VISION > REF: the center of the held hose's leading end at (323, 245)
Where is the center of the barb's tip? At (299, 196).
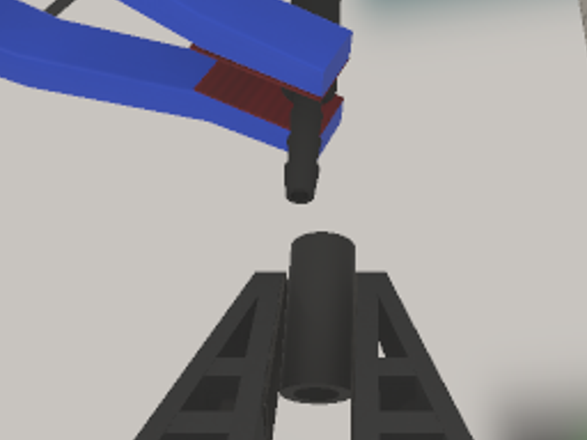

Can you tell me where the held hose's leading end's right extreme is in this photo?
(355, 247)
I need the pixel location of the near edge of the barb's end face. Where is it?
(300, 187)
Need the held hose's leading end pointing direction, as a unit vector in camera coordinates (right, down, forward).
[0.00, -0.80, 0.60]
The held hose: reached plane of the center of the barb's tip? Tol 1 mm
no
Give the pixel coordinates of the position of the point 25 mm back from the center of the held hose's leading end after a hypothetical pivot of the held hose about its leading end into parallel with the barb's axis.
(316, 383)
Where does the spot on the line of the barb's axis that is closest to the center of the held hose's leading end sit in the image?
(295, 250)
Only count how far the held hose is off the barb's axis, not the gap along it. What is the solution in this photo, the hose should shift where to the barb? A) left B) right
A
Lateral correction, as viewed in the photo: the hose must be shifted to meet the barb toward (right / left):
Left
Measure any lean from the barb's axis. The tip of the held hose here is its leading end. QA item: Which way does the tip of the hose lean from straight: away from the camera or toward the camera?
The tip leans 4° toward the camera.
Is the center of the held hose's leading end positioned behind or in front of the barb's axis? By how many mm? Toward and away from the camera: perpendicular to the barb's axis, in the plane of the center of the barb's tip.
in front, 2 mm
